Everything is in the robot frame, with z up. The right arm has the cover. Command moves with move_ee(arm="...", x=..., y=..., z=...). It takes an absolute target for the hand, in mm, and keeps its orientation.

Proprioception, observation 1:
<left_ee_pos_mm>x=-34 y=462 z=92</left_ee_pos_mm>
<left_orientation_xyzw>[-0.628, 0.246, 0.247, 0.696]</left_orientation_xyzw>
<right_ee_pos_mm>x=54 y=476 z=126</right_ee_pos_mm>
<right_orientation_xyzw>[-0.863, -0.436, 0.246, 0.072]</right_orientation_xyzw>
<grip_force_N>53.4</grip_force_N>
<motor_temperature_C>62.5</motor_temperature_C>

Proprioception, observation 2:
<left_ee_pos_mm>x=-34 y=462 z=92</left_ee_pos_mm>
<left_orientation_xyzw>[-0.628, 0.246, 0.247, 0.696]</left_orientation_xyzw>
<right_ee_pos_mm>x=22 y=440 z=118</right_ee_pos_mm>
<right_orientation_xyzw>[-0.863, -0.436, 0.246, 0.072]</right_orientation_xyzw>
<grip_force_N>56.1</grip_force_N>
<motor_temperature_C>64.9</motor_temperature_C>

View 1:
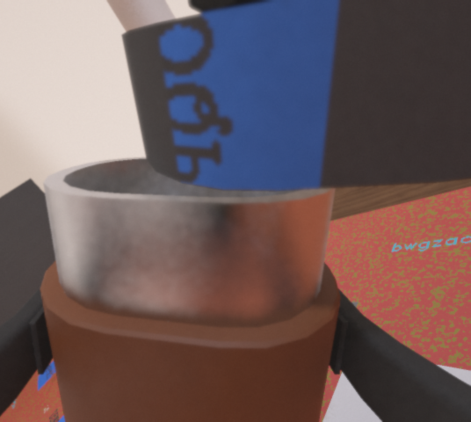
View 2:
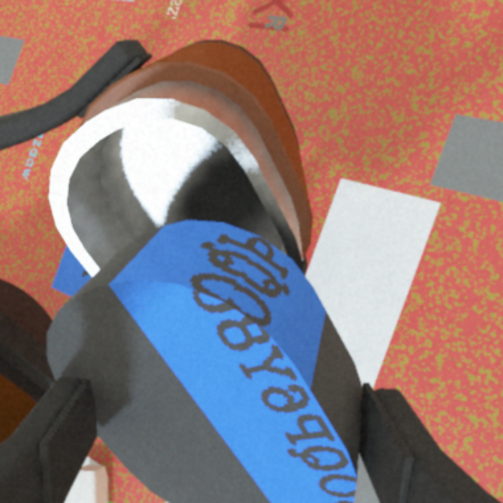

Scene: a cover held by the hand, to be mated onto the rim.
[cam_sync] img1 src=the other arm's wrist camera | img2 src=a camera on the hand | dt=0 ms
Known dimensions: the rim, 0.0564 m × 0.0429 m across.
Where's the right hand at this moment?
x=22 y=440 z=118
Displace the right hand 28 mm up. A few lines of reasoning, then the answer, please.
Now at x=22 y=440 z=118
Move by x=0 y=0 z=28
x: 22 + 0 = 22
y: 440 + 0 = 440
z: 118 + 28 = 146
=> move_ee(arm="right", x=22, y=440, z=146)
